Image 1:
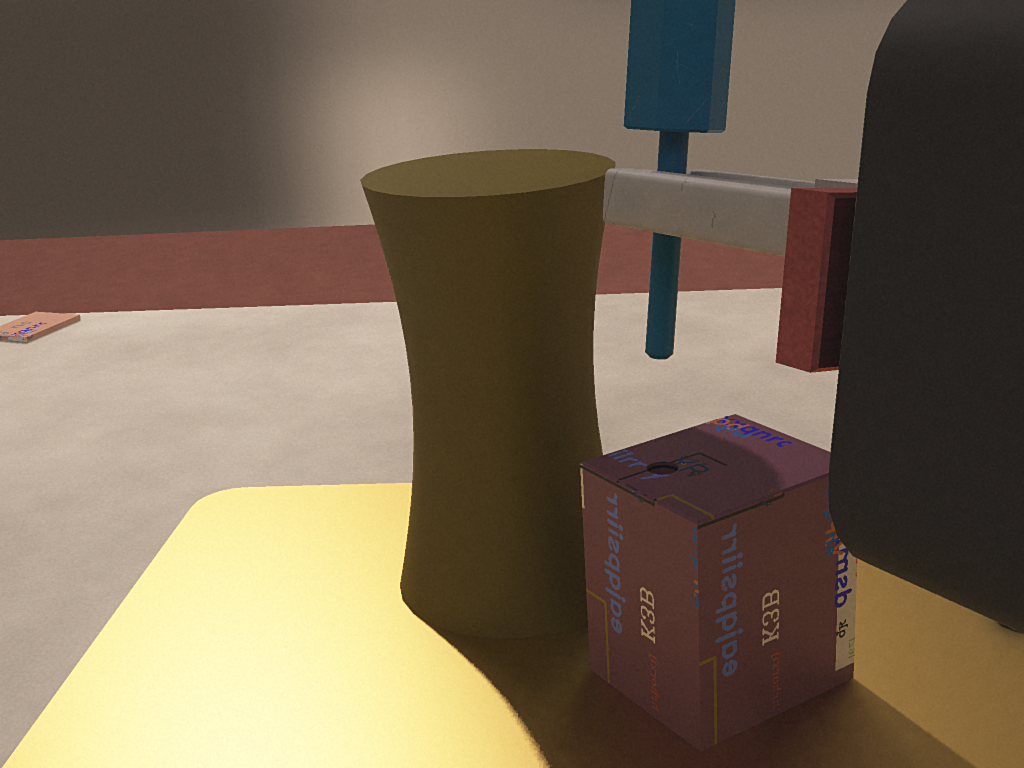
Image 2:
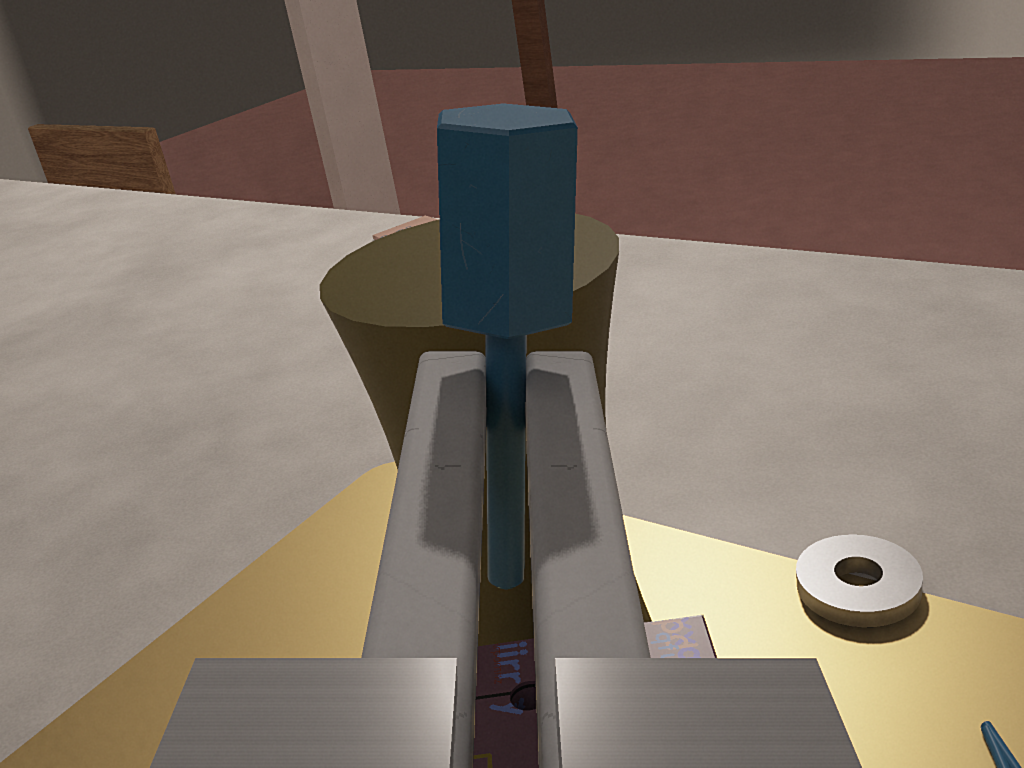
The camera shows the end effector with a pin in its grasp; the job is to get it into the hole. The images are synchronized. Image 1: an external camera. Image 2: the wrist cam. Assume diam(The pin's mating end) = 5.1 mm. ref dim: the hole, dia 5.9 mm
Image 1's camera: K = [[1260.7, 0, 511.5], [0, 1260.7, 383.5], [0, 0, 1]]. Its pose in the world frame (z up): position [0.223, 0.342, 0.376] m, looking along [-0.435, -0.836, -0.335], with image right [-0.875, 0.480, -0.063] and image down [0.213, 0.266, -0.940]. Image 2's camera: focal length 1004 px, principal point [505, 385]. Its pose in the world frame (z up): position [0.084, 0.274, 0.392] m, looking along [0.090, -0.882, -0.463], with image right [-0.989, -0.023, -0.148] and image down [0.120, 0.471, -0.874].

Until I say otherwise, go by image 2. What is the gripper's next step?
Tilt the pin's rear end 8.8° to the left, pivoting on its tip. Then guide it straight in.
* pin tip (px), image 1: [658, 357]
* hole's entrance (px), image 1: [662, 468]
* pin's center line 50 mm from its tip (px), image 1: [678, 72]
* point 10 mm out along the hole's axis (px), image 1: [661, 418]
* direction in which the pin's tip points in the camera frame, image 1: [-0.04, 0.97, 0.22]
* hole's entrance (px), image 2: [529, 695]
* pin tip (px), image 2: [505, 582]
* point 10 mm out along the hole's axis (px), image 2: [519, 645]
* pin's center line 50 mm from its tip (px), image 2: [505, 236]
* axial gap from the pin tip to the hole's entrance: 22 mm
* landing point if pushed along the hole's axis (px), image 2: [527, 695]
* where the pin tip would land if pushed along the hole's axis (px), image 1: [661, 468]
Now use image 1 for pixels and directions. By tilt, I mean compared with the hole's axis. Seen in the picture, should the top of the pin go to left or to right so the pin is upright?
left
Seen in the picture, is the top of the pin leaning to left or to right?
right
